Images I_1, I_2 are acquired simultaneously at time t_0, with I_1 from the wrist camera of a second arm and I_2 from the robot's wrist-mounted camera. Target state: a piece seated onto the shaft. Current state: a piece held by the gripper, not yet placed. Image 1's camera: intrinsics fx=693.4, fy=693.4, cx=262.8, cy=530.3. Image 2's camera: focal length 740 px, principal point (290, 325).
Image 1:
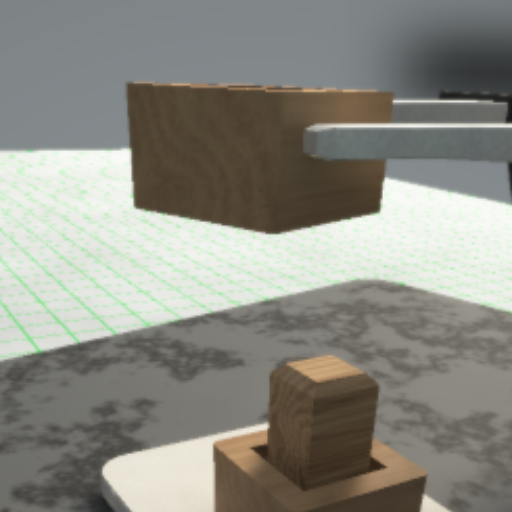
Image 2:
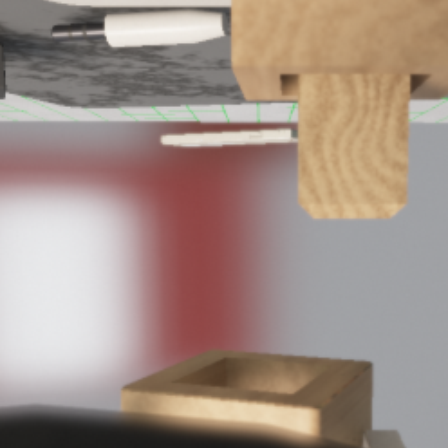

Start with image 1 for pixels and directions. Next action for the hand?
Turn the piece 20.1 degrees clockwise, as seen from its rear end. Move the piece 13.4 mm to the right and 8.1 mm toward the viewer. Then push it straight on.
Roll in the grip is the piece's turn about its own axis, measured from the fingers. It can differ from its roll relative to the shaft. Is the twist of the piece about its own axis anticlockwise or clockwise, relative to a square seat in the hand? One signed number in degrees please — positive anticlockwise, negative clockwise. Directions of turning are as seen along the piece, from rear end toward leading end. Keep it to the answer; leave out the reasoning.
20.1
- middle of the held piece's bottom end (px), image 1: (259, 210)
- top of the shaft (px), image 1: (325, 368)
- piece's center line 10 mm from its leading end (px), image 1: (261, 145)
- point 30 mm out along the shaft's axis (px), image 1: (340, 189)
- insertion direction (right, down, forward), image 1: [-0.03, 0.83, 0.55]
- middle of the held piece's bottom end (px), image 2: (255, 373)
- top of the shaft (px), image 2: (348, 217)
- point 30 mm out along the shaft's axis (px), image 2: (346, 414)
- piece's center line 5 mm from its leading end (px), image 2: (256, 403)
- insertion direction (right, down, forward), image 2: [0.00, -0.99, -0.17]
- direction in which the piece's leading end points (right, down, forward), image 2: [0.00, -0.99, -0.17]
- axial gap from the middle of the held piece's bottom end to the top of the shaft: 25.1 mm
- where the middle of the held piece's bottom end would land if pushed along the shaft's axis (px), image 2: (254, 216)
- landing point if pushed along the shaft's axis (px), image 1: (255, 350)
